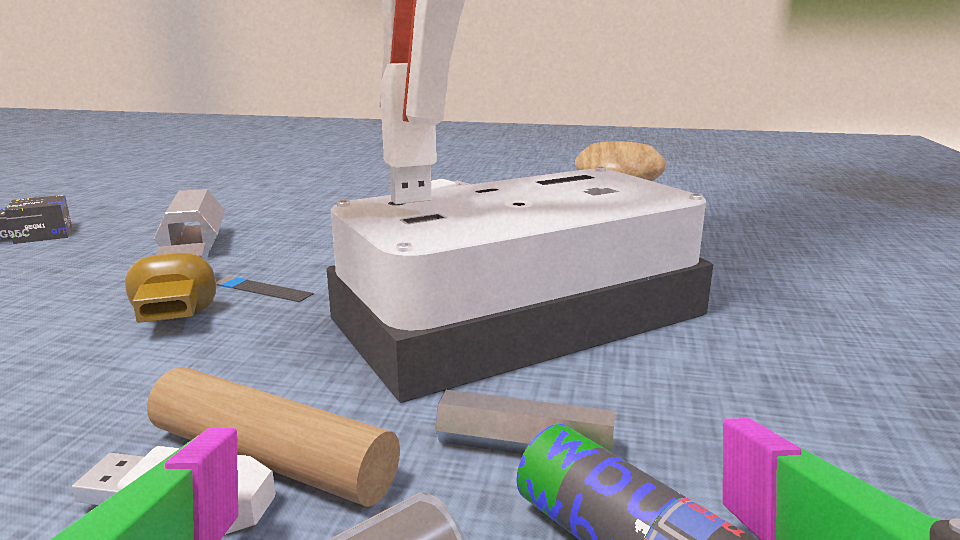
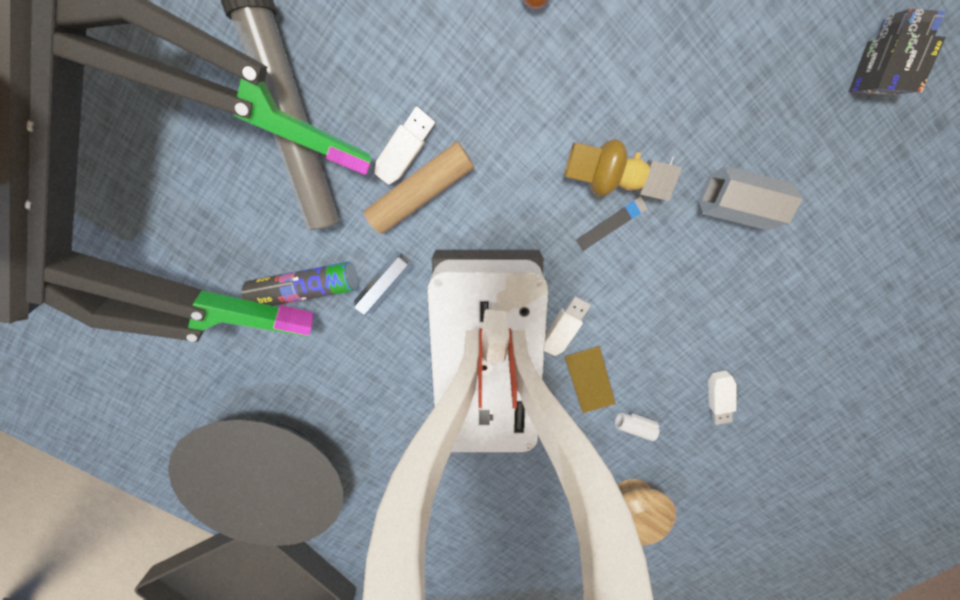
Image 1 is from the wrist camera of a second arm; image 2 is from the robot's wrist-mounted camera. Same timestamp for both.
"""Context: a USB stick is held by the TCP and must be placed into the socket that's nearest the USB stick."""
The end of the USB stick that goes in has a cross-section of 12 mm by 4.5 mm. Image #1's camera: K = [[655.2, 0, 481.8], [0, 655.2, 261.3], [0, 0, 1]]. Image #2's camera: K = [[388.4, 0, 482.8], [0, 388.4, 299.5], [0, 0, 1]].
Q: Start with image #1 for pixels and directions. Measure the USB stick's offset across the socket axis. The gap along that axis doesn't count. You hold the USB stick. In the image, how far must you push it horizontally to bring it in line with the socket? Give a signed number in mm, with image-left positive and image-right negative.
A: -3.5 mm

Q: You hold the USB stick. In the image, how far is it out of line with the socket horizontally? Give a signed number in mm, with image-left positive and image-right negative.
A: +3.5 mm

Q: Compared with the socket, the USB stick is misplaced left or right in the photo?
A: Left

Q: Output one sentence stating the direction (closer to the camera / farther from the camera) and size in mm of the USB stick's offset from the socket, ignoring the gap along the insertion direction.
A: The USB stick is 3.9 mm farther from the camera.

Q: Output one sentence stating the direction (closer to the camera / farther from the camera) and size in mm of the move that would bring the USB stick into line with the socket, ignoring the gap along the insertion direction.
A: Move it 3.9 mm closer to the camera.

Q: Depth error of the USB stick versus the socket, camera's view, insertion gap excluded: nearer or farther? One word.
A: farther
